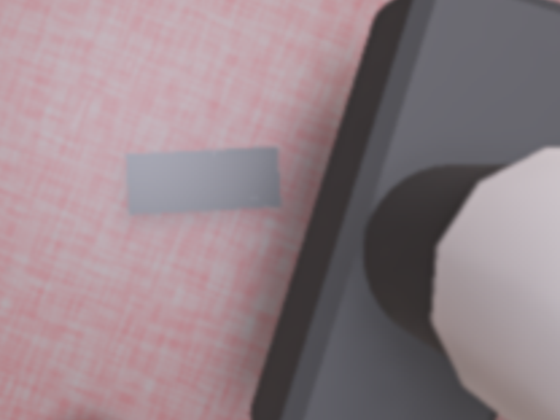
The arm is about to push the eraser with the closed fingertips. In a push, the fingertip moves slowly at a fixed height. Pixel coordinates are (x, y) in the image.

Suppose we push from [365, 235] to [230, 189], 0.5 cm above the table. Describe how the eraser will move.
It slides along with almost no turn.
